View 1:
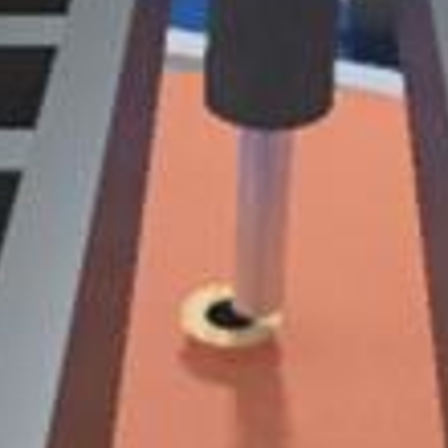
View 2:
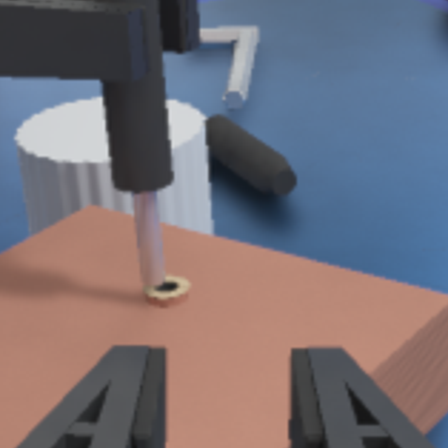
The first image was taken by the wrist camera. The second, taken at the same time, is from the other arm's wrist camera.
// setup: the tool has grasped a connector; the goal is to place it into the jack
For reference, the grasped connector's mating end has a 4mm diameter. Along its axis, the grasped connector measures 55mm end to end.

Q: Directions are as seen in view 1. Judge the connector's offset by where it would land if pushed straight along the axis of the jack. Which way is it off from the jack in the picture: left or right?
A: Right
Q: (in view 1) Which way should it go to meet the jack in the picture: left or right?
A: Left
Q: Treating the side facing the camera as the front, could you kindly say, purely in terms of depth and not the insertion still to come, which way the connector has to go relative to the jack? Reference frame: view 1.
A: Toward the back
